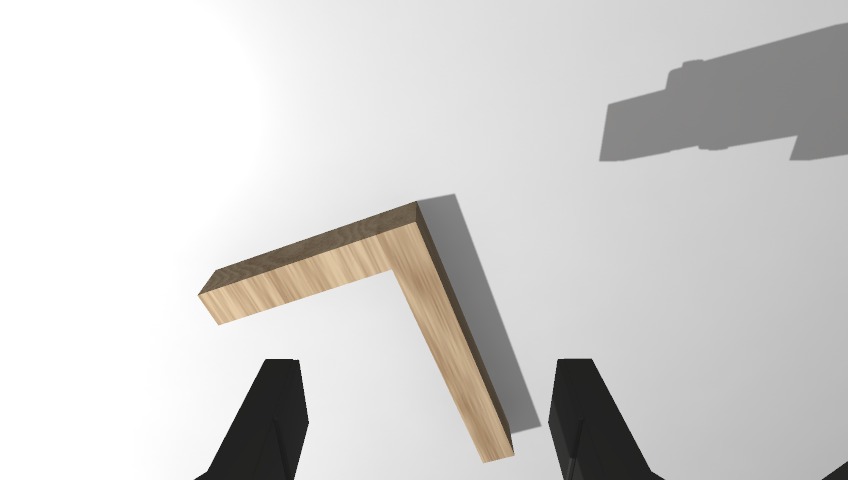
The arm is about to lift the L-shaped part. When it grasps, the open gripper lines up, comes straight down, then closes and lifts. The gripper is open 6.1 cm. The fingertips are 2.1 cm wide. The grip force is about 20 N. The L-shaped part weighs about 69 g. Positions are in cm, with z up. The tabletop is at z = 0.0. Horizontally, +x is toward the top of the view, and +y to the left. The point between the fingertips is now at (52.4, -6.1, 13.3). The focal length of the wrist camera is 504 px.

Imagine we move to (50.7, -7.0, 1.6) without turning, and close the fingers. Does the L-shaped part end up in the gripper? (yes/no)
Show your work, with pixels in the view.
Open fingertips: (381, 236) and (512, 235)
Their height above the table: 1.6 cm
Way in: a finger hits the L-shaped part at (379, 263).
Answer: no

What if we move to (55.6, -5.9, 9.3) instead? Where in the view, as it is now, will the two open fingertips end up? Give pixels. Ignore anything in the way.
(315, 207) and (526, 206)

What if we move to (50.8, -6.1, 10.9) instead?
(327, 372) and (528, 372)

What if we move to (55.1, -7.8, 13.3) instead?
(364, 299) and (641, 298)

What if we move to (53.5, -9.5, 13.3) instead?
(440, 356) and (699, 355)

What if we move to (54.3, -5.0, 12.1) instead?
(260, 297) and (504, 297)
